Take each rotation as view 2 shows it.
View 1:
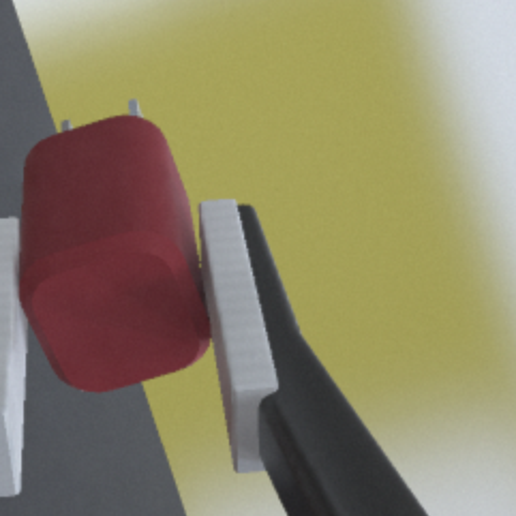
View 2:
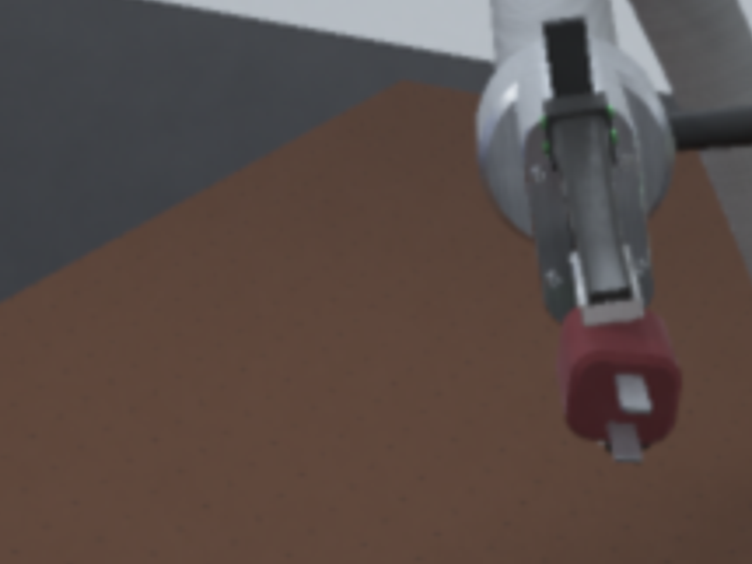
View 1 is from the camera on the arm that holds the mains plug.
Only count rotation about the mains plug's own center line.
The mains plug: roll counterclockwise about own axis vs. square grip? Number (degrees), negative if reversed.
-15
